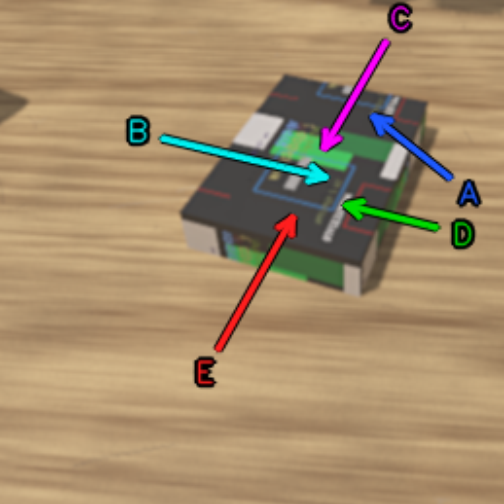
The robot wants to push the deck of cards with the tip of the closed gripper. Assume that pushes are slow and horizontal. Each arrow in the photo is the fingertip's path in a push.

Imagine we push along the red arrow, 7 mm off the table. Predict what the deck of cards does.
It slides along with almost no turn.
